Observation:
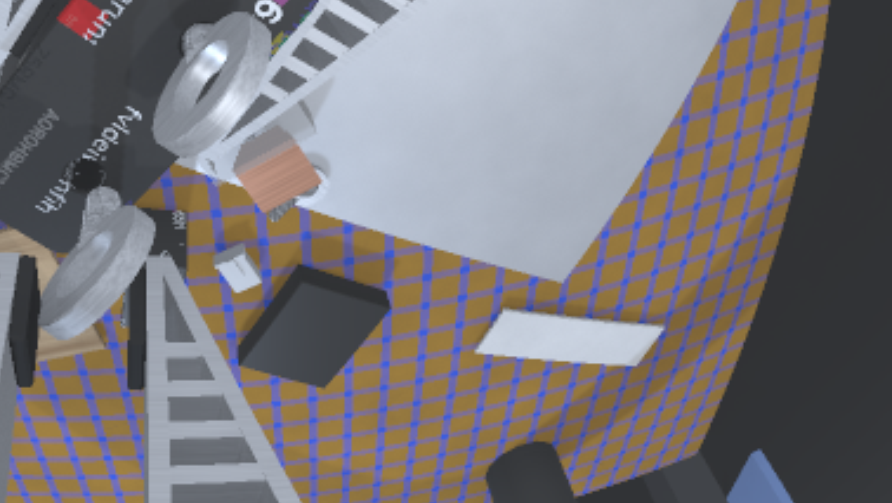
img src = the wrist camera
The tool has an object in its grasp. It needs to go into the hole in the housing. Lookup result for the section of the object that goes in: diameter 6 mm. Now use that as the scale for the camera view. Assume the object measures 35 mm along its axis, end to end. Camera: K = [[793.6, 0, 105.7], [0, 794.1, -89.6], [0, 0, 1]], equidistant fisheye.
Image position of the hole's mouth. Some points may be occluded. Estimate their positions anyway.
(84, 176)

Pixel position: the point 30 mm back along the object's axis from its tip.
(90, 291)

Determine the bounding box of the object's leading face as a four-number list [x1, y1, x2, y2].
[86, 186, 120, 216]

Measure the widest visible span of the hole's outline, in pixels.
40 px

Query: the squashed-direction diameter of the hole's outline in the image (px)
32 px

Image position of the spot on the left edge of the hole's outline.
(64, 174)

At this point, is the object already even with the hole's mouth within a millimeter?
yes

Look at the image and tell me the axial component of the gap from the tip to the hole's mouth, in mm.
1 mm

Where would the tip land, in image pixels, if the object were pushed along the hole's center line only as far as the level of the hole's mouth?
(104, 198)

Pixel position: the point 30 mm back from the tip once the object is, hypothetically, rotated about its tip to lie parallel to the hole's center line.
(94, 326)

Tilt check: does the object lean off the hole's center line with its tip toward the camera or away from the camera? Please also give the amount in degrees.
away, 12°

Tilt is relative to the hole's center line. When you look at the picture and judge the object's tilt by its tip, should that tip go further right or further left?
The tip should go further left.

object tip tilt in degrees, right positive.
2

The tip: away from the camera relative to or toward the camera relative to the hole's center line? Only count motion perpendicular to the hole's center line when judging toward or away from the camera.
away
